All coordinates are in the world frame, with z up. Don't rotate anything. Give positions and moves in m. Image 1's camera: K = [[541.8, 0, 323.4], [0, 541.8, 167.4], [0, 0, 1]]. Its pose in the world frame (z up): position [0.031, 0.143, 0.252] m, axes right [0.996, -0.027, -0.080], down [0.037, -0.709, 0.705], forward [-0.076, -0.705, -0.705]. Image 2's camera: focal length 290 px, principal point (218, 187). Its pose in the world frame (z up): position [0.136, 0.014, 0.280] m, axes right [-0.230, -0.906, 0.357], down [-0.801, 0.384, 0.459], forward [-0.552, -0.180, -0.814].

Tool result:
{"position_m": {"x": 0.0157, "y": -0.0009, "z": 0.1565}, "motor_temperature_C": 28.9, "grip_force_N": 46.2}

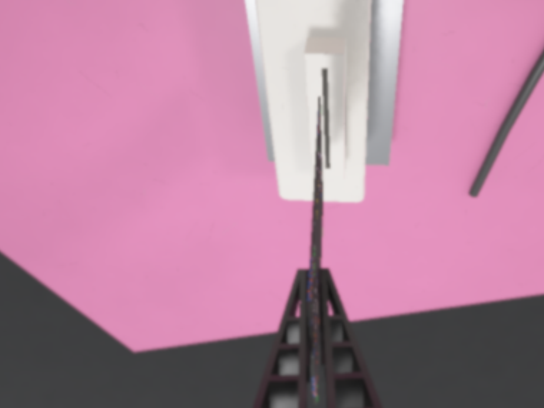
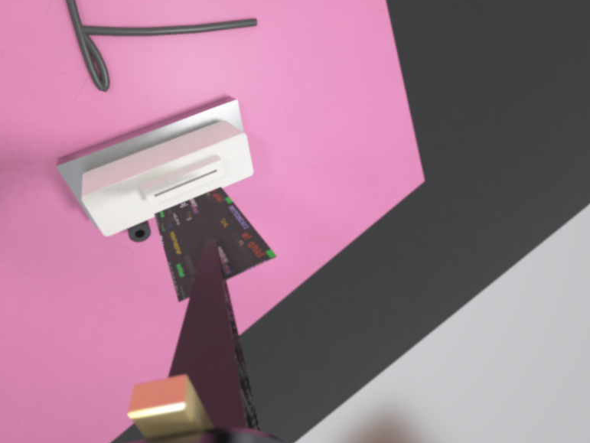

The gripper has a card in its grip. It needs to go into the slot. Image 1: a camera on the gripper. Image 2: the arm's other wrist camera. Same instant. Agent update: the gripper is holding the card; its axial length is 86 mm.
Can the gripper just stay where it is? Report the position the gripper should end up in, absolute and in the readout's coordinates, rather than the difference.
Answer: {"x": 0.0157, "y": -0.0009, "z": 0.1565}
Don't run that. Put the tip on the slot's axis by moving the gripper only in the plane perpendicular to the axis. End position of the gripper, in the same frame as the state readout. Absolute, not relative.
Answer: {"x": 0.0157, "y": -0.0064, "z": 0.1565}
